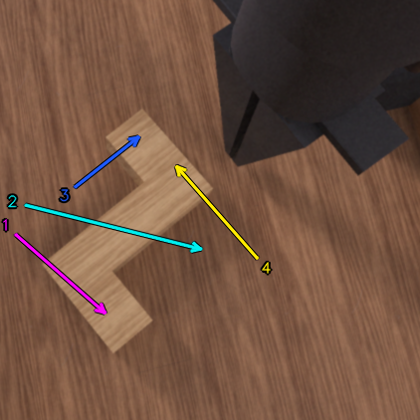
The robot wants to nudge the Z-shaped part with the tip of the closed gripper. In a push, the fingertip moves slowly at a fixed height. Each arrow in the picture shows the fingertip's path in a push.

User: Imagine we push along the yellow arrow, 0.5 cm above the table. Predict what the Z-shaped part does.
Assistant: It slides, and turns counterclockwise by about 25° (seen from above).
